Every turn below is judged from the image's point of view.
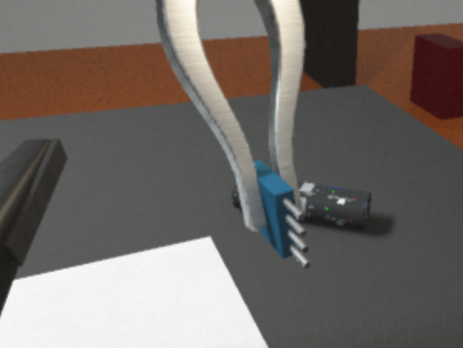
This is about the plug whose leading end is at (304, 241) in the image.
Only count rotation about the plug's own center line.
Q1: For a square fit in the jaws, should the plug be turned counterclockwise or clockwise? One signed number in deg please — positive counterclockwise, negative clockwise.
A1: -5
